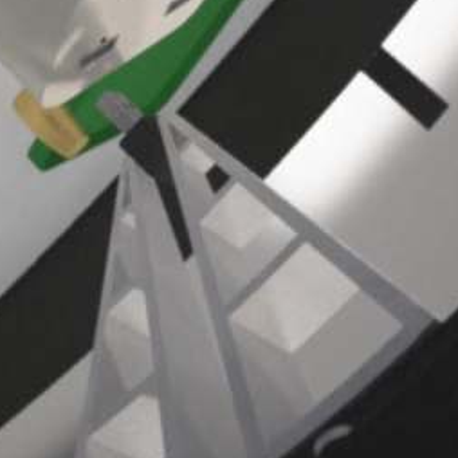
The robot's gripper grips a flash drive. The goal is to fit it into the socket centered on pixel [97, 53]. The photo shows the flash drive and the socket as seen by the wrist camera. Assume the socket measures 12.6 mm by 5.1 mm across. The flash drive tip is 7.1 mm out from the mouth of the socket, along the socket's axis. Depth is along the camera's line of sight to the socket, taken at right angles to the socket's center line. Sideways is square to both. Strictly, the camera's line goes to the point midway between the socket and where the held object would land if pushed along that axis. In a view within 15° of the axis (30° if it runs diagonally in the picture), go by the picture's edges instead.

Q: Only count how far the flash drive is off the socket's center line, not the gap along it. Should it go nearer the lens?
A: Yes
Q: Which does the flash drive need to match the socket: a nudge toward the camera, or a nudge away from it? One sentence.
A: It needs a nudge toward the camera.
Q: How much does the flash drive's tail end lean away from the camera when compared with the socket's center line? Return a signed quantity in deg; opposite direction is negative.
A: 0
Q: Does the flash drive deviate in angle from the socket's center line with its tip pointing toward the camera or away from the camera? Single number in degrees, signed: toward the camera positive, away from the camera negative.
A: 0
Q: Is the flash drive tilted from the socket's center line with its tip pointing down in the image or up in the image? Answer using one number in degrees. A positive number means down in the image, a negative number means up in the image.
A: 0
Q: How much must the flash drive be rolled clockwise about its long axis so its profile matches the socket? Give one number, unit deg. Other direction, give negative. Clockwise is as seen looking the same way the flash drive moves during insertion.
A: -39
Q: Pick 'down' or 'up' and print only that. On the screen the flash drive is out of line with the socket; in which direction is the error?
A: down
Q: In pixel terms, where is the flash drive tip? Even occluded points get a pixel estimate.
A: (107, 98)
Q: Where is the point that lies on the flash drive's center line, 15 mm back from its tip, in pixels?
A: (147, 136)
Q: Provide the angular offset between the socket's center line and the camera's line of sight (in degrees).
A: 72
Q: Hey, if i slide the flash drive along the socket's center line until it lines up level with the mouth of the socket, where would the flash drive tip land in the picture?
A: (89, 80)
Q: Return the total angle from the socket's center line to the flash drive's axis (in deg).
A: 0
